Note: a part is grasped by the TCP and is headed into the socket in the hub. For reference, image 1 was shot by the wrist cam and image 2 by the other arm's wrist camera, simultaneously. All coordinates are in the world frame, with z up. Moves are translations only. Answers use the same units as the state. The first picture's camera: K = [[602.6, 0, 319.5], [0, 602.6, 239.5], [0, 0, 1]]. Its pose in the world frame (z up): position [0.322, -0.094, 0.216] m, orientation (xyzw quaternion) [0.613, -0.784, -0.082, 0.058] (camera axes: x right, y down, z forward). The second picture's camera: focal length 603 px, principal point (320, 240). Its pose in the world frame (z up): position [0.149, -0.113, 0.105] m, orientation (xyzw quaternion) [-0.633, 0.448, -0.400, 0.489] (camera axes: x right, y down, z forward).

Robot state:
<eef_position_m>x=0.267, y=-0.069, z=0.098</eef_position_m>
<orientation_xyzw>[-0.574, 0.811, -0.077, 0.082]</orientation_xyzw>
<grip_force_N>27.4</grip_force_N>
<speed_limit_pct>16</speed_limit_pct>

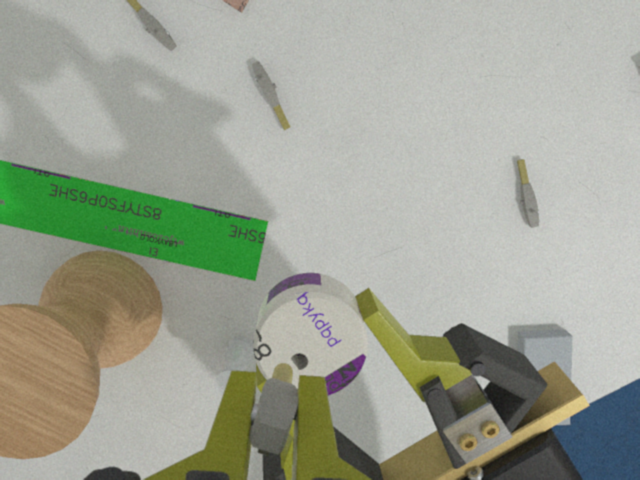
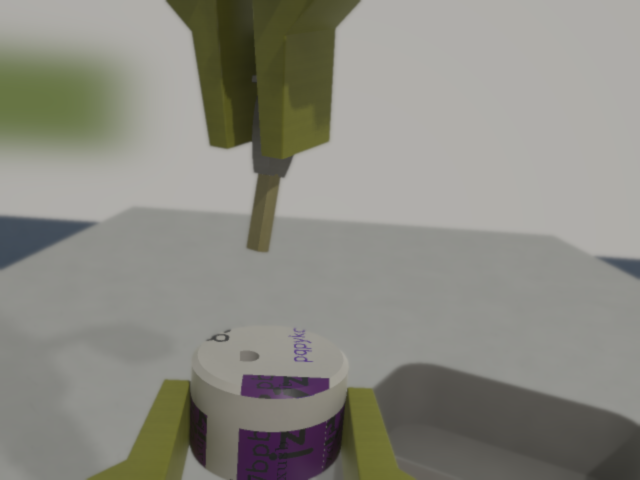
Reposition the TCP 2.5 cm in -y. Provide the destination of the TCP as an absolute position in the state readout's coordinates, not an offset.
x=0.267, y=-0.094, z=0.098
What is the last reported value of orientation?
[-0.574, 0.811, -0.077, 0.082]
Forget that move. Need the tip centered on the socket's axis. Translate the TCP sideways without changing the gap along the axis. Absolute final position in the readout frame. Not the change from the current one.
x=0.260, y=-0.071, z=0.098
